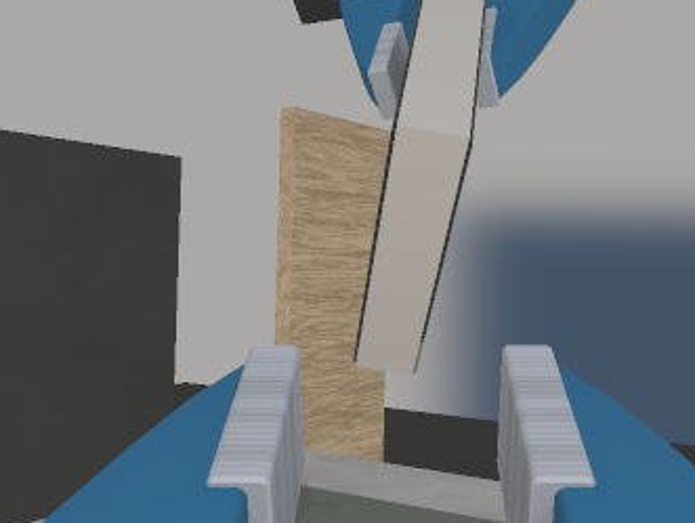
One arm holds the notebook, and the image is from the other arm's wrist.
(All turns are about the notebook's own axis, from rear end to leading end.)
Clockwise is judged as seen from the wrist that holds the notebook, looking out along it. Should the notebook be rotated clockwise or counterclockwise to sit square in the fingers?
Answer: Clockwise
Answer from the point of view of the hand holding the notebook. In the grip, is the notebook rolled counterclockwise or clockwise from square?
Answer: Counterclockwise
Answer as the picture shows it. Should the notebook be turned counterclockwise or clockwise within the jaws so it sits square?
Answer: Counterclockwise
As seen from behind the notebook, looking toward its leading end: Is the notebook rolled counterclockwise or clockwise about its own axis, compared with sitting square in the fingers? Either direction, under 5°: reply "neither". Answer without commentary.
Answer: Counterclockwise
